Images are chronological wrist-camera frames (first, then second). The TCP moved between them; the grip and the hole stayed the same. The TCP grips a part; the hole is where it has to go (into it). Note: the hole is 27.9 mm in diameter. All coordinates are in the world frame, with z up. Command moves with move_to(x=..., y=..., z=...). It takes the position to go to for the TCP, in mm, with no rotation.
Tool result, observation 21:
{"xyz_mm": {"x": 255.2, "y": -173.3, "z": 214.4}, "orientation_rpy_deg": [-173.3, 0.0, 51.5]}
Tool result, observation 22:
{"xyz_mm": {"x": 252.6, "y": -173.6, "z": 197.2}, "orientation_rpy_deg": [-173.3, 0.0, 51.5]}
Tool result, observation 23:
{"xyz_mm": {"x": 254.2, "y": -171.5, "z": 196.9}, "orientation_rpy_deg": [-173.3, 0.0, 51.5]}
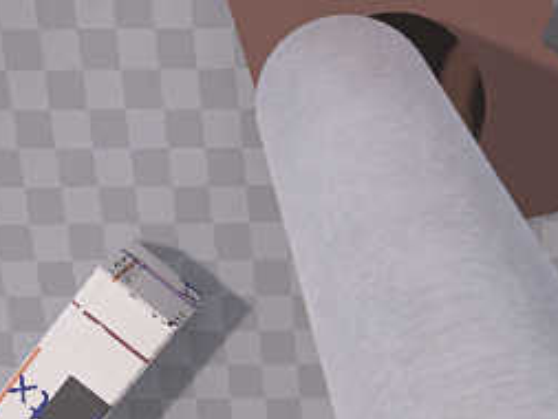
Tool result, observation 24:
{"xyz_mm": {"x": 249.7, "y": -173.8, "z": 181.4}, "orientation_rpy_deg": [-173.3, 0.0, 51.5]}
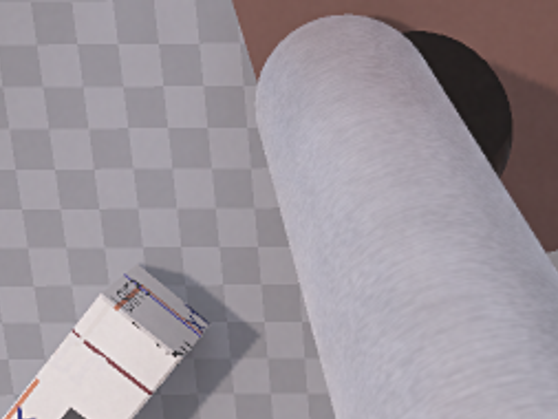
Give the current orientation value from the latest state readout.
[-173.3, 0.0, 51.5]
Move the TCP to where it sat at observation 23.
move_to(x=254.2, y=-171.5, z=196.9)
